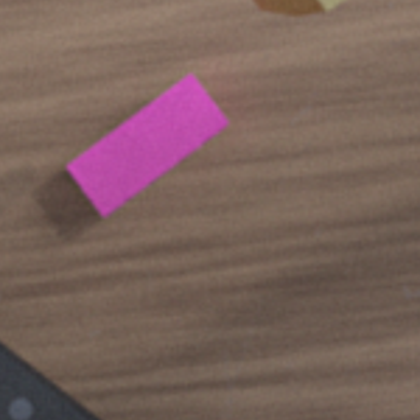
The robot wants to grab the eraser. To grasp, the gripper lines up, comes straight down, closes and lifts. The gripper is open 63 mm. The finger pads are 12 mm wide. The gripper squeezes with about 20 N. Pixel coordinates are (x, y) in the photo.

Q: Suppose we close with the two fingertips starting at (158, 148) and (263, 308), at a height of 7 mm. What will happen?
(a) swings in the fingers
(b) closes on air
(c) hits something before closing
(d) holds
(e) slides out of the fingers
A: c
